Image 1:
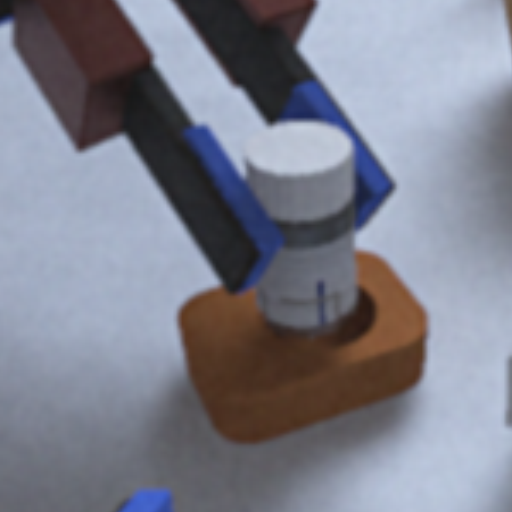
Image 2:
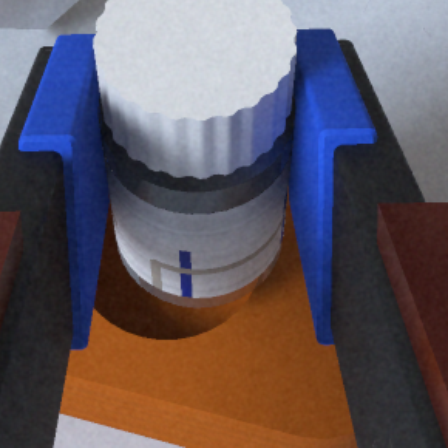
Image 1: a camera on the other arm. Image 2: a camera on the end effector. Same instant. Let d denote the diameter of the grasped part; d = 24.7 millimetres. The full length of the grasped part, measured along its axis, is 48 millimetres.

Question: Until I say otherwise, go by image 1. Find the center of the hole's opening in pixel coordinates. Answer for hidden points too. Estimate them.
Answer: (321, 311)
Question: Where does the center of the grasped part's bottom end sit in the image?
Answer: (306, 309)
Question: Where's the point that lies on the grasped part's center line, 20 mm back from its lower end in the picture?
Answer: (303, 246)
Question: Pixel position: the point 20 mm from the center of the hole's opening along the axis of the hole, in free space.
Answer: (319, 250)
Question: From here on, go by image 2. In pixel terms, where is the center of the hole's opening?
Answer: (168, 247)
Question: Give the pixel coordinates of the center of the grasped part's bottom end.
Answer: (199, 234)
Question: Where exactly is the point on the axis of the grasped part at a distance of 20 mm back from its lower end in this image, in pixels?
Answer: (198, 163)
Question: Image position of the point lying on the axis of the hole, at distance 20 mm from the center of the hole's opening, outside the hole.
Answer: (163, 178)
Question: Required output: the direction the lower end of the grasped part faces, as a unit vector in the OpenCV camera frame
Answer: [0.02, 0.66, 0.75]
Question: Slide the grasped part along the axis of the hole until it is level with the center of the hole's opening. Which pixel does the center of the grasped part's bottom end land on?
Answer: (199, 246)
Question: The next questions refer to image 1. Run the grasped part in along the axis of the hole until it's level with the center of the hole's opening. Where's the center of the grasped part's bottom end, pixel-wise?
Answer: (307, 320)
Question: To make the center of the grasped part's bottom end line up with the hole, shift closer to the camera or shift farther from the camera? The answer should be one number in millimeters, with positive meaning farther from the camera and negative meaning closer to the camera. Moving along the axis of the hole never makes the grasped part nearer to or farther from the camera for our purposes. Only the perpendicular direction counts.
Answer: 3
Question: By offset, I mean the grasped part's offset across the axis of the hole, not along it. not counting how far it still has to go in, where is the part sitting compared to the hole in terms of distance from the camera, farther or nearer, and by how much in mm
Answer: nearer, 3 mm
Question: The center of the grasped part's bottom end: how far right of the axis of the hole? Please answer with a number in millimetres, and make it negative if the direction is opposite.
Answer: -4
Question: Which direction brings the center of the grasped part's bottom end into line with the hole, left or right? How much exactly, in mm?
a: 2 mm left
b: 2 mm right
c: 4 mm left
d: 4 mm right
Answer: d
